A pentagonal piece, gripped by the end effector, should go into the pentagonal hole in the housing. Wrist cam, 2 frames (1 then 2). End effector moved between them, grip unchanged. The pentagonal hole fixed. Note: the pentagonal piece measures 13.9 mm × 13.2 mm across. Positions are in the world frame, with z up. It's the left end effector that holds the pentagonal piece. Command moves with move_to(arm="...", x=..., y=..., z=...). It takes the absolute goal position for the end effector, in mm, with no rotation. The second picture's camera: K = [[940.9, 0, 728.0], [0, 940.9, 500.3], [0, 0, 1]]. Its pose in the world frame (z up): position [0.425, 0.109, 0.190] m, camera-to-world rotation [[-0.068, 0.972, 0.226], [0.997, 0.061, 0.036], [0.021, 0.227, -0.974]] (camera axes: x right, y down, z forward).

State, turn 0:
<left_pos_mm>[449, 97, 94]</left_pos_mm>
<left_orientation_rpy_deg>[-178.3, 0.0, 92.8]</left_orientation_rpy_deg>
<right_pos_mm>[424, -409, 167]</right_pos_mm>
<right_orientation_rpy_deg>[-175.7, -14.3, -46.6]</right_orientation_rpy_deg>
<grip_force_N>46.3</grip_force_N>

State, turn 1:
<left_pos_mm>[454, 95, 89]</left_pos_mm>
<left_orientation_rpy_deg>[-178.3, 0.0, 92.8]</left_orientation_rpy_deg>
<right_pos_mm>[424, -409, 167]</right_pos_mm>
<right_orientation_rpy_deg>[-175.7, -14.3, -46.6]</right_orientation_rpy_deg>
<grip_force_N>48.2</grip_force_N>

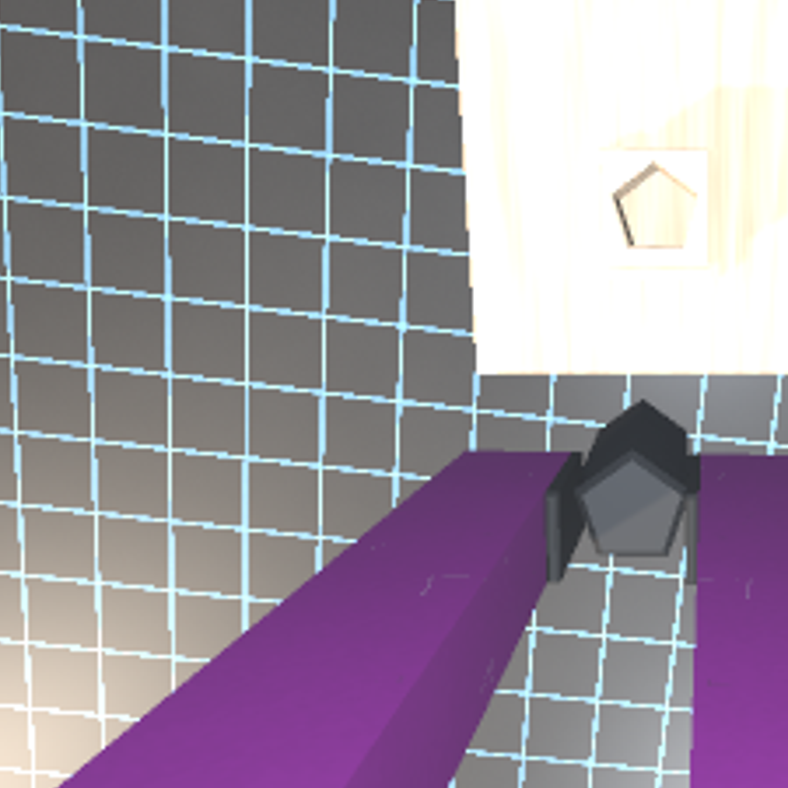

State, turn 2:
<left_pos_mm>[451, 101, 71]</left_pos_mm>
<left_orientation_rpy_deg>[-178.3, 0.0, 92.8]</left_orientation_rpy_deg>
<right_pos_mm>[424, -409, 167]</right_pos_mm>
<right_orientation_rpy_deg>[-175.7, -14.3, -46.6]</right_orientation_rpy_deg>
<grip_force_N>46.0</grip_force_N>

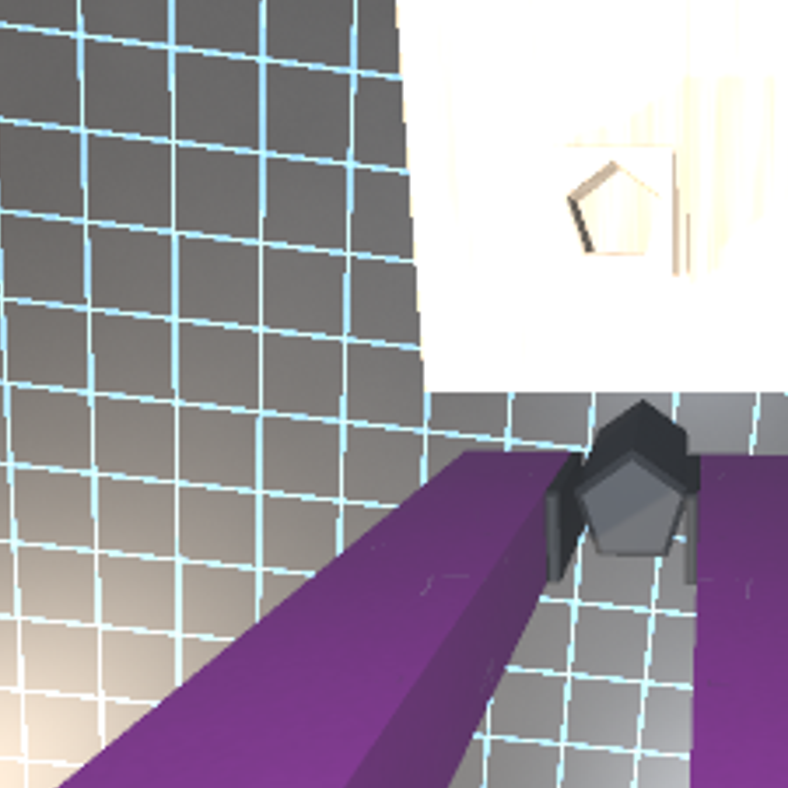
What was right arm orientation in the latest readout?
[-175.7, -14.3, -46.6]
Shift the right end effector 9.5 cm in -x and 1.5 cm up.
move_to(arm="right", x=329, y=-409, z=182)
